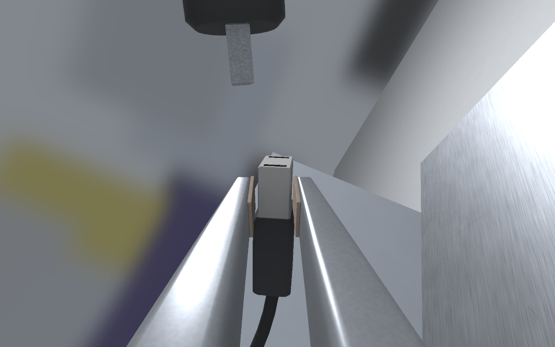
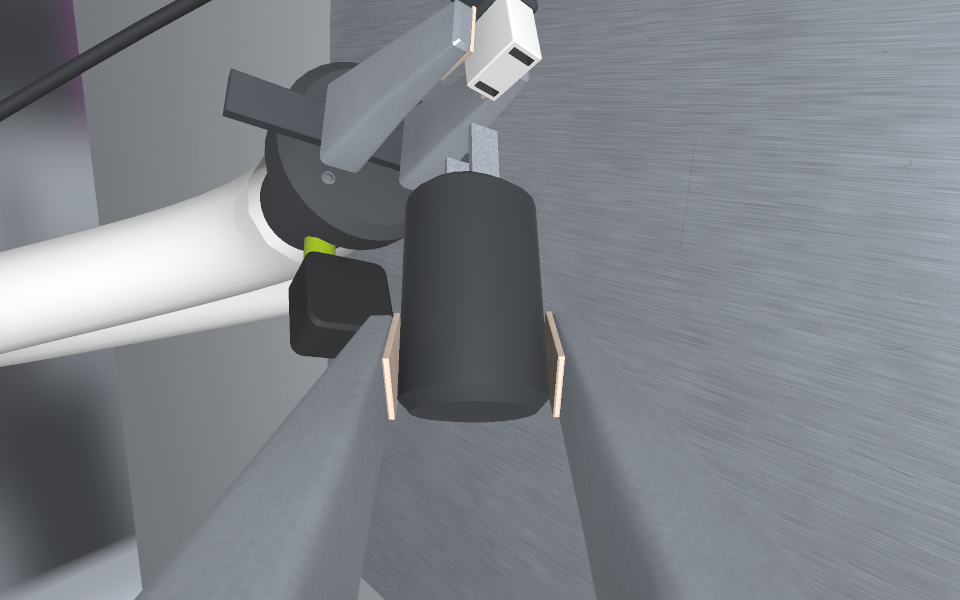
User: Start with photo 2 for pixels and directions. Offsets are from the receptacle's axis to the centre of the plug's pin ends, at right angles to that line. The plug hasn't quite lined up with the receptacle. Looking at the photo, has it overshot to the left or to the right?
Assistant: It has overshot to the left.
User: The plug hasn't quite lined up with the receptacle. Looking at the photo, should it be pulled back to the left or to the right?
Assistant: It should be pulled back to the right.
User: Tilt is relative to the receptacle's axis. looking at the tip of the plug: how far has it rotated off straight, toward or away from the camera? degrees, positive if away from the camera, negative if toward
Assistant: +3°
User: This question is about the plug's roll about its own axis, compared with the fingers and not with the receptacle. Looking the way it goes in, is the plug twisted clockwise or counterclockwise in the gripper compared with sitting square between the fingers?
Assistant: It's twisted clockwise in the gripper.
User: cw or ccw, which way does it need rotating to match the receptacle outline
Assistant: cw
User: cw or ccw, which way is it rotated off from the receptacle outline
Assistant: ccw
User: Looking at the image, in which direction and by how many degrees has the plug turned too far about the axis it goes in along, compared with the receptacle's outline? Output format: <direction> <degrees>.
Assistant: counterclockwise 13
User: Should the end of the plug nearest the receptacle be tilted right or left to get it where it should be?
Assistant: left
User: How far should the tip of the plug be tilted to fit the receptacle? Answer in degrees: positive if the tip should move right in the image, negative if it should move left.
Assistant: -5°
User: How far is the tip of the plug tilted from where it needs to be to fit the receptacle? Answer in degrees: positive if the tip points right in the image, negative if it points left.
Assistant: +5°
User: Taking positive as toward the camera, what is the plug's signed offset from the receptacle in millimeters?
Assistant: +5.0 mm
